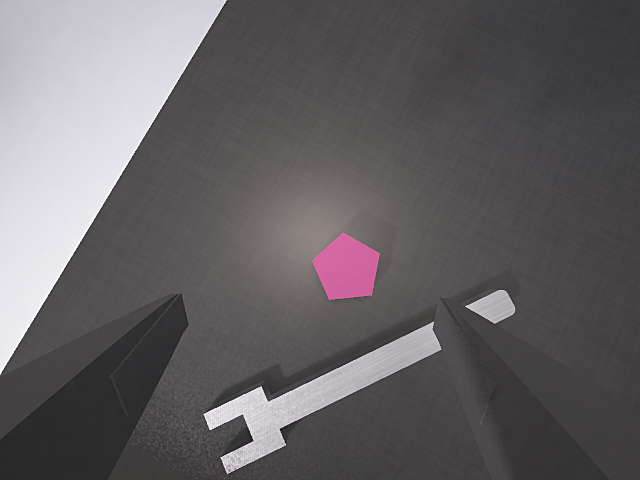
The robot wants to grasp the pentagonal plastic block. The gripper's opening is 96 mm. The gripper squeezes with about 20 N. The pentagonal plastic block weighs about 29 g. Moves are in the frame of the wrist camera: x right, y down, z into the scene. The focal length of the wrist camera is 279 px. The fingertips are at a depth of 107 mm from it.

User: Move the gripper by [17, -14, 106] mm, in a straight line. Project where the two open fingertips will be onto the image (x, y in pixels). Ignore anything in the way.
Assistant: [274, 256] and [400, 258]

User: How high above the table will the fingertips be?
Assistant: 17 mm

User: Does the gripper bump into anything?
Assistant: No.

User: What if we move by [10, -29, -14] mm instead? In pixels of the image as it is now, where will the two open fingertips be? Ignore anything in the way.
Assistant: [193, 234] and [483, 237]

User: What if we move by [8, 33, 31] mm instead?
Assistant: [232, 361] and [426, 364]

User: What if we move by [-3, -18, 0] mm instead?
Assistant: [176, 262] and [426, 265]

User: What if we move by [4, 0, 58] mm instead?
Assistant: [238, 285] and [401, 287]

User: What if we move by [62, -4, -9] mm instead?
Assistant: [346, 304] and [623, 308]

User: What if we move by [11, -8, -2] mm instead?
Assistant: [212, 288] and [467, 292]

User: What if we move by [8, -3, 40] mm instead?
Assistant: [237, 284] and [419, 286]

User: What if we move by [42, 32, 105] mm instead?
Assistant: [307, 317] and [433, 319]
